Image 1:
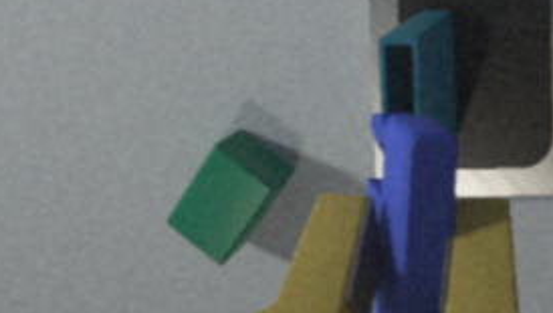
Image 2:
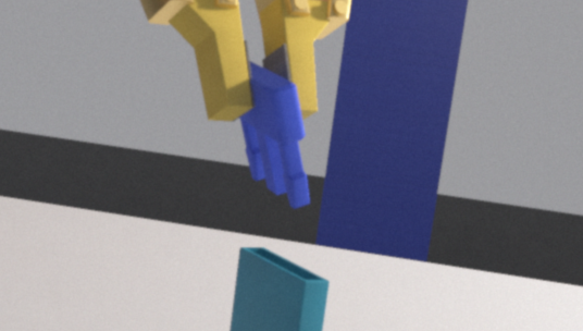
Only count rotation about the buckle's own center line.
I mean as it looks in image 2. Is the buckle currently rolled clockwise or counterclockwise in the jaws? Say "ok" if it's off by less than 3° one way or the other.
clockwise

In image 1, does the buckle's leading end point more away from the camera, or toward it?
away

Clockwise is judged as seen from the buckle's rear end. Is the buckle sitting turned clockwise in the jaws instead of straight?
yes
